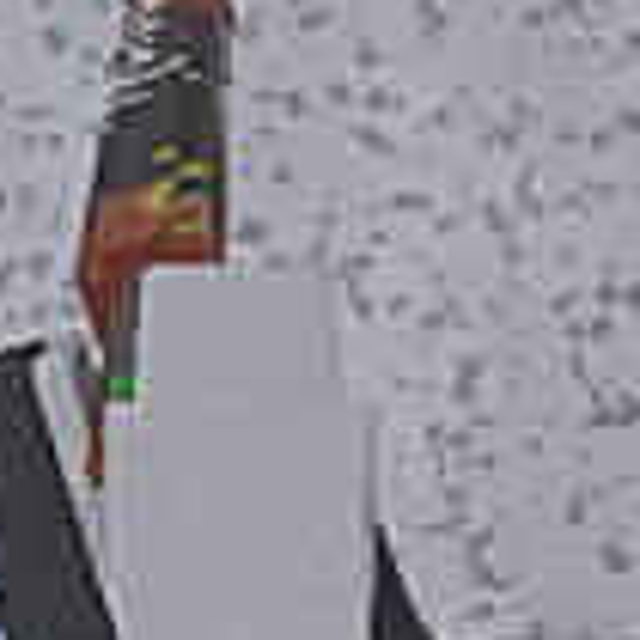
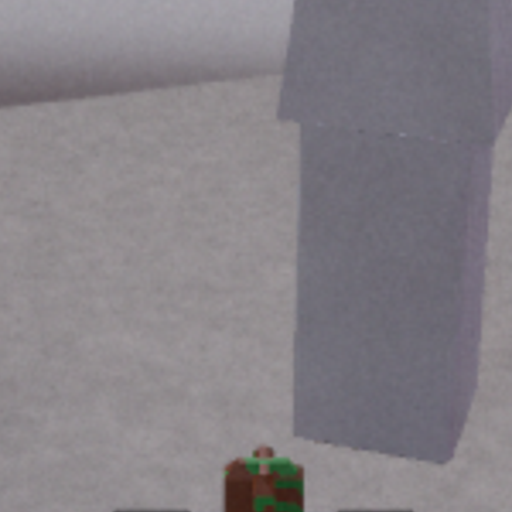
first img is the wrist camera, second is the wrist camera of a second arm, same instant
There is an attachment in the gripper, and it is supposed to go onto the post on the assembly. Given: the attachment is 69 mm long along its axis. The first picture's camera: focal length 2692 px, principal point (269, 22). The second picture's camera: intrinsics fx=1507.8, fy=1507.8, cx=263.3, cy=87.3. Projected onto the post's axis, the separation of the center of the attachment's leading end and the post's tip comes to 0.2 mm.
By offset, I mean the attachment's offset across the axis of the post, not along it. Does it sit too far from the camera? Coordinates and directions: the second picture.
Yes.
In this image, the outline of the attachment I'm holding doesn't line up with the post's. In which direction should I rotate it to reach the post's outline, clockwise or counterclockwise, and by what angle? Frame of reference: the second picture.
Counterclockwise, 17°.
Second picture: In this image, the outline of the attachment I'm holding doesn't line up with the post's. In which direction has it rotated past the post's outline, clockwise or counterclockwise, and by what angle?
Clockwise, 17°.
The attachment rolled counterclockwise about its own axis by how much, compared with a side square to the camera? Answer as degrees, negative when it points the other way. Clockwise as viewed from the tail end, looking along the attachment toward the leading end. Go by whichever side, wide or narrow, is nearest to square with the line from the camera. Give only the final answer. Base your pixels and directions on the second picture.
-11
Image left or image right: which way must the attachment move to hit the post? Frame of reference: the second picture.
Image left
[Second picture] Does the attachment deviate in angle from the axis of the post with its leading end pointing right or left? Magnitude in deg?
left, 1°
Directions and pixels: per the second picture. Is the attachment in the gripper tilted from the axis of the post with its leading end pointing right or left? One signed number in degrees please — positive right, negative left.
-1
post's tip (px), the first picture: (129, 473)
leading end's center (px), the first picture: (236, 351)
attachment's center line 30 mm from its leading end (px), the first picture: (242, 561)
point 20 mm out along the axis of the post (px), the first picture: (113, 620)
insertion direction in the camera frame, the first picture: [-0.01, -0.22, 0.98]
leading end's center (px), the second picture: (387, 411)
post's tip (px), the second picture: (263, 459)
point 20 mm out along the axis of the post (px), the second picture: (263, 174)
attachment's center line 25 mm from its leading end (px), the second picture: (403, 63)
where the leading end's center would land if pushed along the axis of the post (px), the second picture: (386, 415)
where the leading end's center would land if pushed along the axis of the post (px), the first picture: (236, 349)
